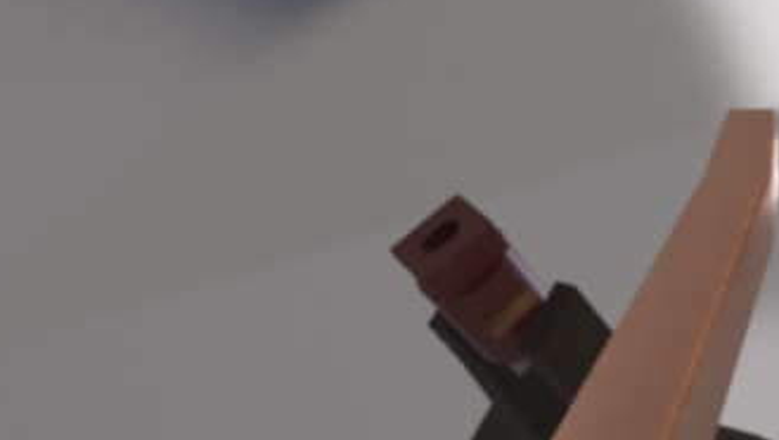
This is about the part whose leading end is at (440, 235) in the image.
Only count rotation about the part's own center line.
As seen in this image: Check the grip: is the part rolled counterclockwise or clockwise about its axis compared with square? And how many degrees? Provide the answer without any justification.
clockwise, 22°
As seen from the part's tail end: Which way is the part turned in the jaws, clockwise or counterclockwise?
counterclockwise
